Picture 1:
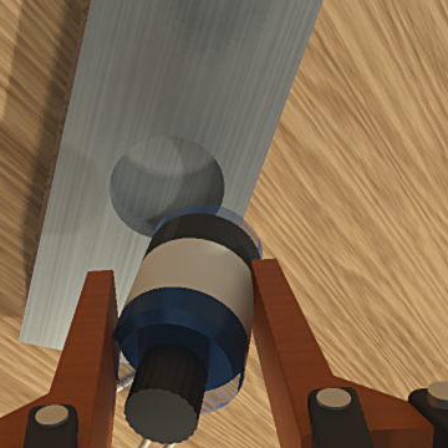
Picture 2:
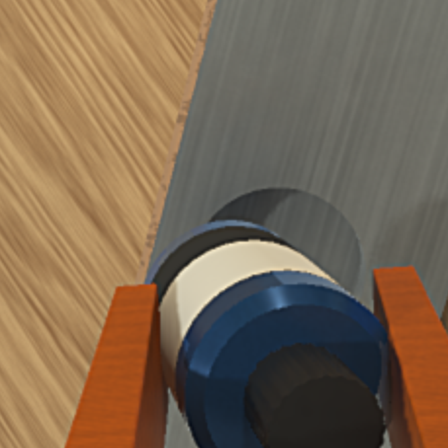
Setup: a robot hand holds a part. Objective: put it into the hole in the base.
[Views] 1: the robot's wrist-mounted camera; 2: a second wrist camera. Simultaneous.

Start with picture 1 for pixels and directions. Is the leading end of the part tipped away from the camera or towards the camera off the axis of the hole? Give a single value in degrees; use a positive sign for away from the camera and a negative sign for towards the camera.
0
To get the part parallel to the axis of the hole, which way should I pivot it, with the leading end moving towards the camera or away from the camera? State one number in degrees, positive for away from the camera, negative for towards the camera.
0
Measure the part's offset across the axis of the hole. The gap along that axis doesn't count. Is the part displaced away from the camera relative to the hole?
Yes
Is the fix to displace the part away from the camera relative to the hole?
No
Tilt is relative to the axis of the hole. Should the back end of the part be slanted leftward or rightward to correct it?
It should be slanted rightward.
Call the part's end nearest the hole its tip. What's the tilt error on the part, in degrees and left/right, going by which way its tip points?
12° right
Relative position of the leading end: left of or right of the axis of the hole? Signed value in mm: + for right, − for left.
8.8
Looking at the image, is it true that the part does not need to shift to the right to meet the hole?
Yes
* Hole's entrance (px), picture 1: [167, 189]
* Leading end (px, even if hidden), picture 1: [207, 248]
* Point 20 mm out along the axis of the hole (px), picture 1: [168, 226]
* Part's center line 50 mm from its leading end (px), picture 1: [166, 394]
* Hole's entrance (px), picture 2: [278, 272]
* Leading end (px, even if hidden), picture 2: [224, 301]
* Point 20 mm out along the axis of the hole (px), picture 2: [281, 305]
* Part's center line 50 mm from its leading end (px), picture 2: [312, 415]
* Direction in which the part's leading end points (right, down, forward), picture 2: [-0.19, -0.19, 0.96]
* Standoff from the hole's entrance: 26.3 mm
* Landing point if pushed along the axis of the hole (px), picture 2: [226, 259]
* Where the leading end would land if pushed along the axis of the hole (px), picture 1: [200, 197]
